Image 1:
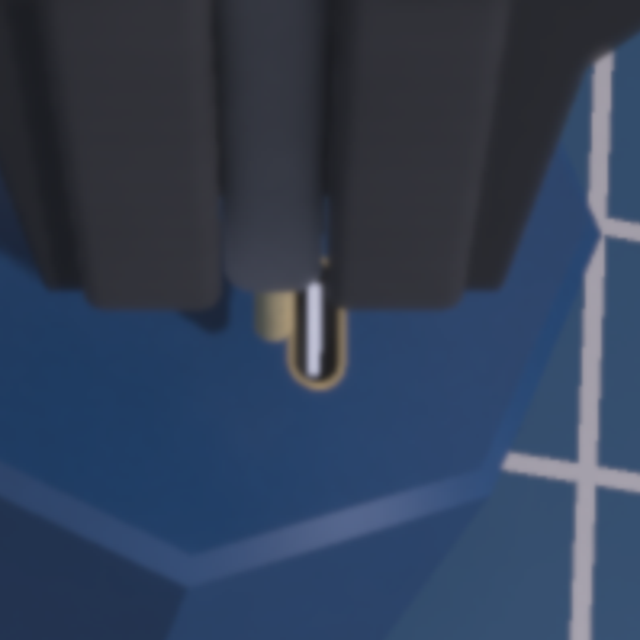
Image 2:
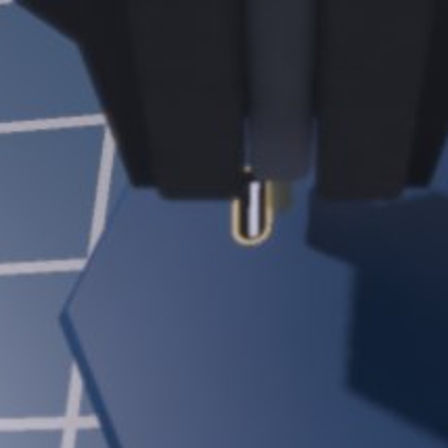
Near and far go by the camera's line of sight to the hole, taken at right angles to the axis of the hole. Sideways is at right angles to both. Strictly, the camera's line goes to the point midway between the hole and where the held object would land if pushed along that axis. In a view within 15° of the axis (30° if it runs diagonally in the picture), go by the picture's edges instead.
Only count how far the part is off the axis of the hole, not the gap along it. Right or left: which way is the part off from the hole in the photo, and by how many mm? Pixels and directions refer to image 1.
Left, 3.5 mm

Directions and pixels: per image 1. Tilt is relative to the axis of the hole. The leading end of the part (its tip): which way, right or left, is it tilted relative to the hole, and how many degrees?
Right, 12.2°

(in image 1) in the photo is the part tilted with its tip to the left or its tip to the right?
right
